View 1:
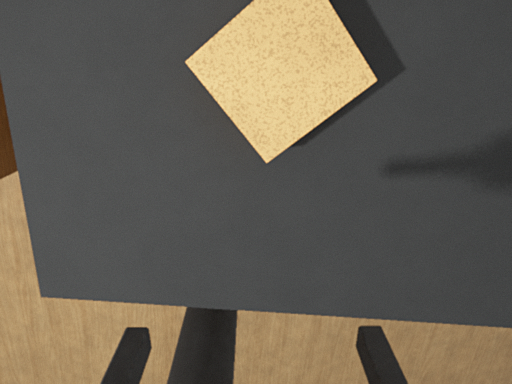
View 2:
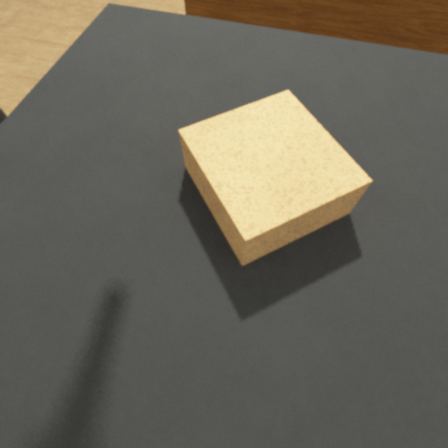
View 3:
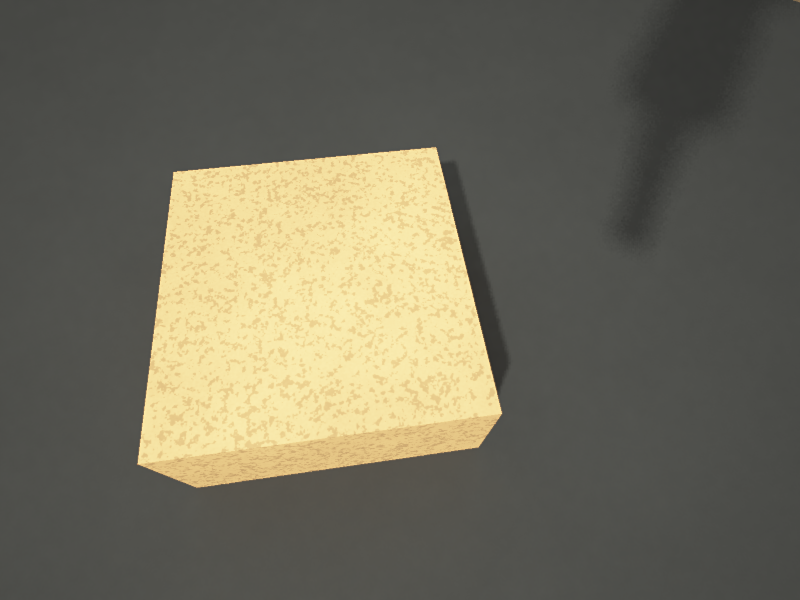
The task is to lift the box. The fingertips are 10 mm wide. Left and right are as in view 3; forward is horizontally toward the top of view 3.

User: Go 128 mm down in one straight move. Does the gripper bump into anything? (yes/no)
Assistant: no
